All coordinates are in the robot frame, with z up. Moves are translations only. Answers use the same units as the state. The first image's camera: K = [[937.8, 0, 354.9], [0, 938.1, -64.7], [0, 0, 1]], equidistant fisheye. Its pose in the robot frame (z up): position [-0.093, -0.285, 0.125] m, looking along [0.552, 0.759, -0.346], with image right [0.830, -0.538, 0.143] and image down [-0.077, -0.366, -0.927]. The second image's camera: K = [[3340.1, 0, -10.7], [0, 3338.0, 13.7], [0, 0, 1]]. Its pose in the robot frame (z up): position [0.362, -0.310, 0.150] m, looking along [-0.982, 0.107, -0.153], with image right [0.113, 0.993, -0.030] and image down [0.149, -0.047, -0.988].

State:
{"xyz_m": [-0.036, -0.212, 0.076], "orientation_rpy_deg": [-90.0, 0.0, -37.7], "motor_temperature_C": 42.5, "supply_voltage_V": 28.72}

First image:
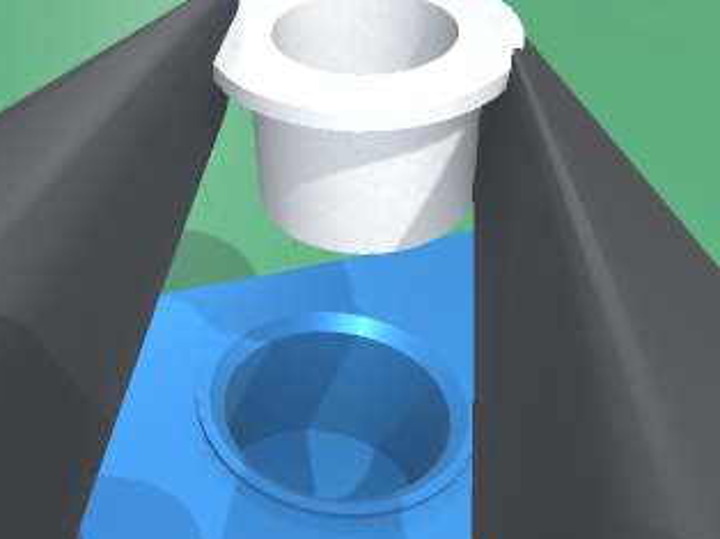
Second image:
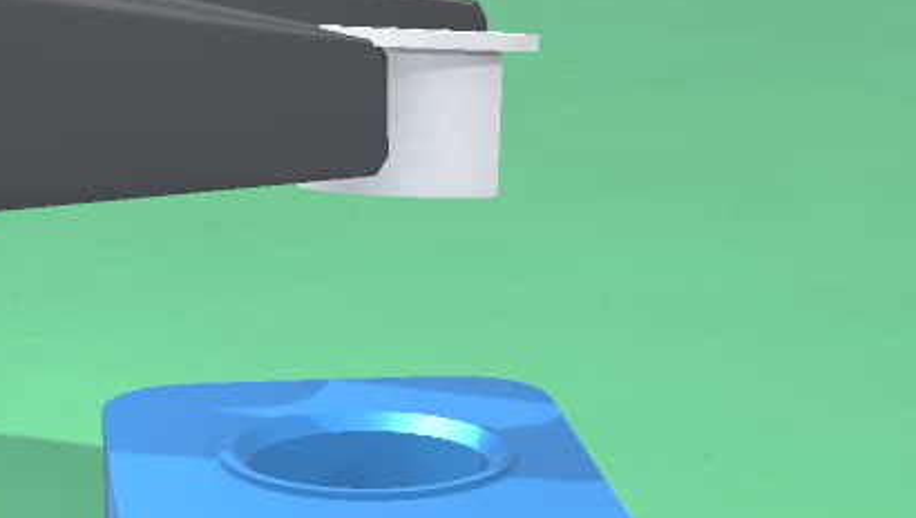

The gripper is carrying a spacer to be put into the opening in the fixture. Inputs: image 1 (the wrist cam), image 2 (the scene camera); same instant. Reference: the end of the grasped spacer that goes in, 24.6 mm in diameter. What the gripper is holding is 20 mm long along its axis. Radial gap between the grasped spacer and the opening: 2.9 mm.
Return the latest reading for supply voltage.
28.72 V
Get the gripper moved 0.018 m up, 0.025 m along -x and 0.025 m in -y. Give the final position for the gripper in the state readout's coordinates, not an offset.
[-0.061, -0.237, 0.094]
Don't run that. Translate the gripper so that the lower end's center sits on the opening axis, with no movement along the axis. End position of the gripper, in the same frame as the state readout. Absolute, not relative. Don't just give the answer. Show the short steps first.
Now at [-0.036, -0.212, 0.076]
Move by [-0.001, -0.004, 0.000]
x: -0.036 - 0.001 = -0.037
y: -0.212 - 0.004 = -0.216
z: 0.076 + 0.000 = 0.076
Answer: [-0.037, -0.216, 0.076]
